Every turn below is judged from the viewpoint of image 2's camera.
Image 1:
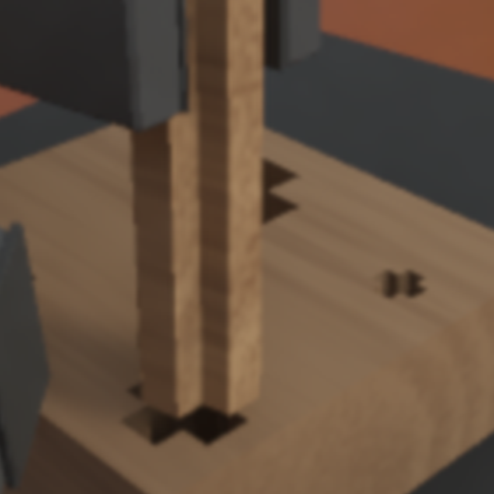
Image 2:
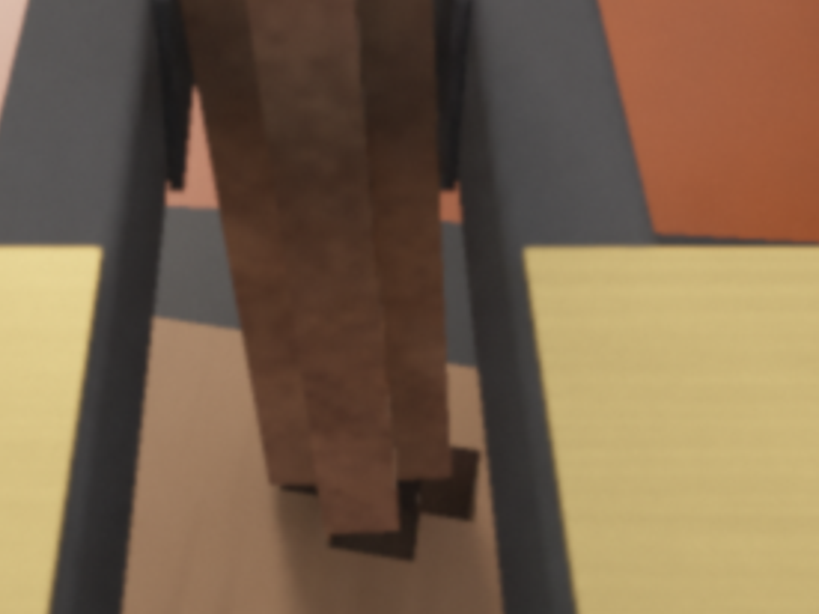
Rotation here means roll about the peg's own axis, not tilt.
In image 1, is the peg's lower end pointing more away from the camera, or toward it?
Away
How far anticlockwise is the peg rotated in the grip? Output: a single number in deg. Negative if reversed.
0
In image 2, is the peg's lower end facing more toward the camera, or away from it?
Away
